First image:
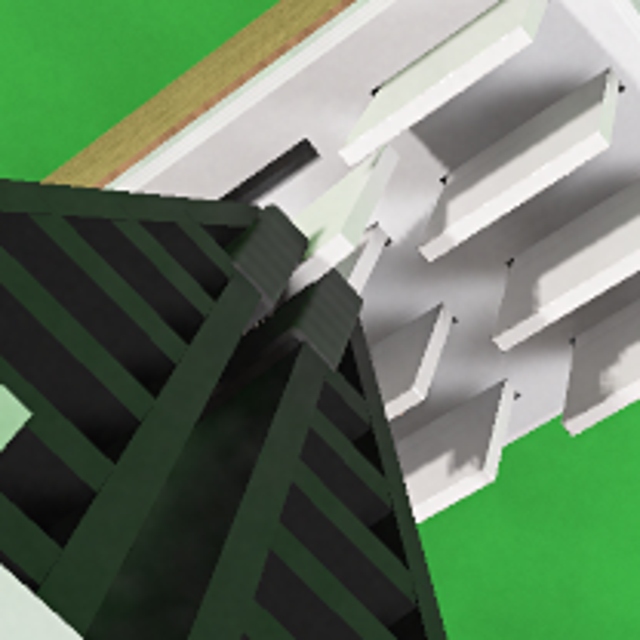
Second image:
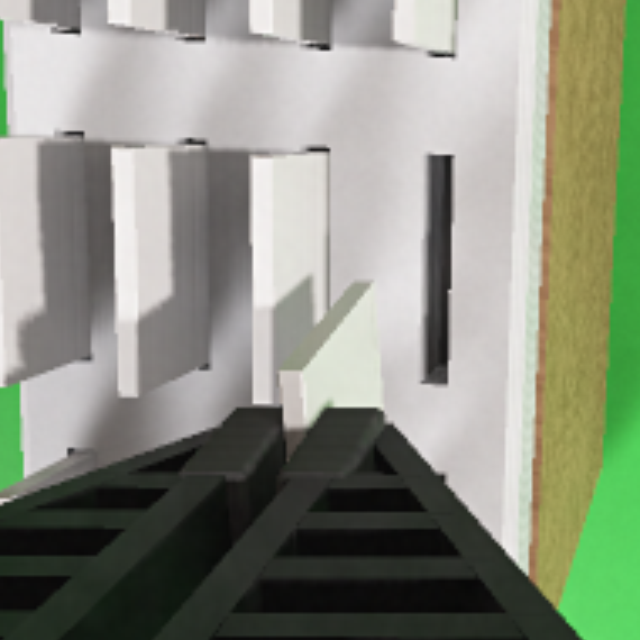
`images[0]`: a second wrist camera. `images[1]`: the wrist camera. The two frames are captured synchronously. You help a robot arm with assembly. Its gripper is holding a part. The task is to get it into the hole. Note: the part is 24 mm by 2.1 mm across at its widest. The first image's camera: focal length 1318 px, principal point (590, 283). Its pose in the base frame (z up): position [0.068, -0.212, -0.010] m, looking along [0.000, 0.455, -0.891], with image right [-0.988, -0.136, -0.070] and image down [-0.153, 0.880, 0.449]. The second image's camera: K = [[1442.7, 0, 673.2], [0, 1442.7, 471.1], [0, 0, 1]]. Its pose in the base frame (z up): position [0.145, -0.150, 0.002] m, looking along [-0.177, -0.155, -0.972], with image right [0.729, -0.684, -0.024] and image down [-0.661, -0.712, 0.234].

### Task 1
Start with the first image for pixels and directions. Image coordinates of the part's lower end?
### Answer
(315, 212)

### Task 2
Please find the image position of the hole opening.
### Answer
(238, 201)

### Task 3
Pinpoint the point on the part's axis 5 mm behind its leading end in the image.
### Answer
(306, 225)

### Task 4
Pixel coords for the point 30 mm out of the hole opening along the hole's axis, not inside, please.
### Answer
(148, 316)

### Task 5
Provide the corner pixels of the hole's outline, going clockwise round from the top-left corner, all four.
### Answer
(156, 242), (305, 137), (323, 158), (174, 262)

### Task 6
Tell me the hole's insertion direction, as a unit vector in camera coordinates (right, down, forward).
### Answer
[0.07, -0.45, 0.89]

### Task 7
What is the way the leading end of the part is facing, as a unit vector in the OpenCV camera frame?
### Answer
[-0.01, -0.36, 0.93]

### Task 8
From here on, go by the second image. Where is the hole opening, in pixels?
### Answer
(436, 271)

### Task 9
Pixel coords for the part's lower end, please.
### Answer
(372, 392)

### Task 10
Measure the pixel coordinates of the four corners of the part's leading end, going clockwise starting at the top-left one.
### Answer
(354, 280), (375, 280), (389, 498), (370, 498)

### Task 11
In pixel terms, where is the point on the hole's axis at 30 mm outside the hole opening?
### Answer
(374, 305)

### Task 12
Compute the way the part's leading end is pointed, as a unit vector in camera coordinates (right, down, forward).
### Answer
[-0.01, -0.36, 0.93]

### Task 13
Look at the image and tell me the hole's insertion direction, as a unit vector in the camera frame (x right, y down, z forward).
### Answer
[0.02, -0.23, 0.97]

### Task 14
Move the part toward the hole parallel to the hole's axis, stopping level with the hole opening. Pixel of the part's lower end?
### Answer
(392, 376)

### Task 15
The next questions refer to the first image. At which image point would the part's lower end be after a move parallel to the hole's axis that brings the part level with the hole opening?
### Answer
(335, 180)

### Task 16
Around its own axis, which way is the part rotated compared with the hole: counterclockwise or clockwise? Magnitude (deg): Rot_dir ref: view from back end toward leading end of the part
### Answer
Counterclockwise, 3.0 deg

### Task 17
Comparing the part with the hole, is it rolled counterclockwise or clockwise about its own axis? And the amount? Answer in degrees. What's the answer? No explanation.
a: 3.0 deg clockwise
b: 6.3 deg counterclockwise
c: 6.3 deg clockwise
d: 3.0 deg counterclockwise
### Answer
d

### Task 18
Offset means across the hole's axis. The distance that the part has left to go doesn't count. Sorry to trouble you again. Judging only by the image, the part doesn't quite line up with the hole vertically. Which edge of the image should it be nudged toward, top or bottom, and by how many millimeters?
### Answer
Bottom, 3 mm

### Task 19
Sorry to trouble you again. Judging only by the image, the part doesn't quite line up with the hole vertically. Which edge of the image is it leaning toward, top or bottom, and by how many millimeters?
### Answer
Top, 3 mm

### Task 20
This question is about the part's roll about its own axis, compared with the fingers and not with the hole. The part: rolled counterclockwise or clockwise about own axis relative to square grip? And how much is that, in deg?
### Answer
0.0 deg

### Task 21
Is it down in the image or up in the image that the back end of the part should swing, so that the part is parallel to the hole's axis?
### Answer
Down

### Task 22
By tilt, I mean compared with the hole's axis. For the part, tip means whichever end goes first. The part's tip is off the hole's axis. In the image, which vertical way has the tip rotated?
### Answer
Down

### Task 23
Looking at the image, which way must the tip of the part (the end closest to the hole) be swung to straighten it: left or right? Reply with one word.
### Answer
right

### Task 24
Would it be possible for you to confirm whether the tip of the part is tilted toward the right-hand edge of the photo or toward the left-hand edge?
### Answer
It is tilted toward the left-hand edge.

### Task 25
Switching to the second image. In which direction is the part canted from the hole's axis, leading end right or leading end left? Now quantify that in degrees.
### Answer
Left, 1.8 deg

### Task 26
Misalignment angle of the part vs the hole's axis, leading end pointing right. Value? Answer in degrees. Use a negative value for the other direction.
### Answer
-1.8
